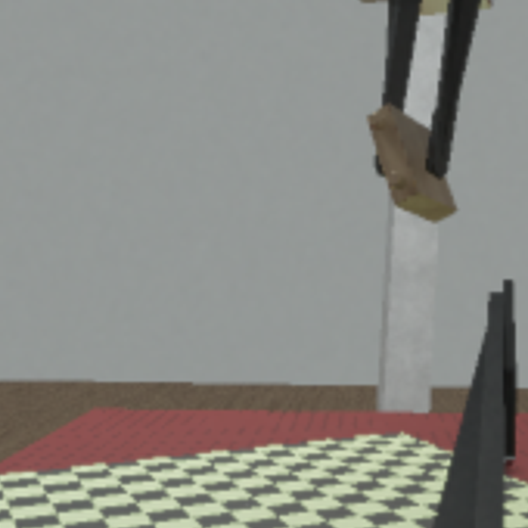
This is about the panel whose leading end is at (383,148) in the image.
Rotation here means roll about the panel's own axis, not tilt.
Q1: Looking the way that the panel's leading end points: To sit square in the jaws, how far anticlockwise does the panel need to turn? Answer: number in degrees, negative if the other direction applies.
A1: +28
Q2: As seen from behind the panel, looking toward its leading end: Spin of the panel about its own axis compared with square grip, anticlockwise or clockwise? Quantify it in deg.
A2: 28 degrees clockwise
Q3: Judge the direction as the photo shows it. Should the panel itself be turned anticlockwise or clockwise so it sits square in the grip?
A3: Clockwise
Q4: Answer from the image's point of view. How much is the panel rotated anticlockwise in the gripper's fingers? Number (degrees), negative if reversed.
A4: +28
